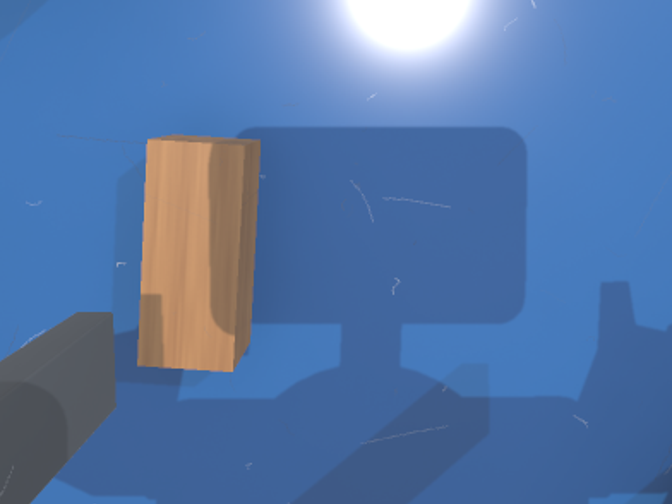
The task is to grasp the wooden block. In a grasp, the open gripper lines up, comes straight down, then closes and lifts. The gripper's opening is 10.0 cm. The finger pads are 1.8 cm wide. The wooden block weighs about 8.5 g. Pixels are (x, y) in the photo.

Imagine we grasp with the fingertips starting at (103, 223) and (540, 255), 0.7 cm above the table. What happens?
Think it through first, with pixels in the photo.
Way in: clear.
The fingers overlap it by 0.6 cm from their tips.
Width at the pads: 2.0 cm
Once gripped, the pads press on it head-on.
Weight: about 8.5 g
Center of mass: (202, 247), 0.4 cm horizontally from the middle of where it's gripped
The pads can hold that.
Answer: It's held firmly, and lifts cleanly.
